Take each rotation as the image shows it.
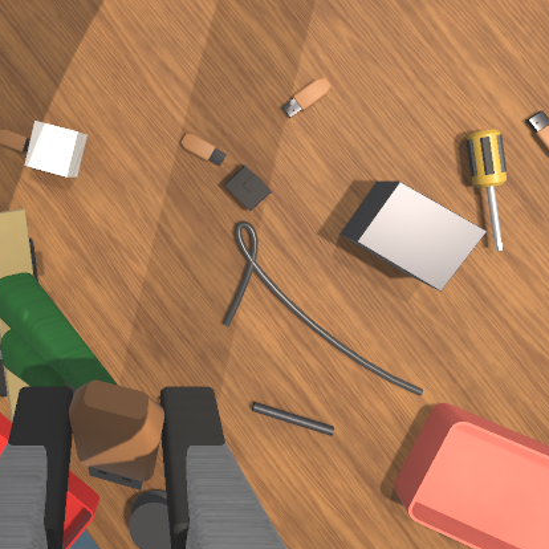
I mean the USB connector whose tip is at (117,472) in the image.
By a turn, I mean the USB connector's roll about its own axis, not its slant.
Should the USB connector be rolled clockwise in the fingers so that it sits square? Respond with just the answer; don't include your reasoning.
No
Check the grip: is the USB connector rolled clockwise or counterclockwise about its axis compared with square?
Clockwise
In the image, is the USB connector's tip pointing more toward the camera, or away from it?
Away
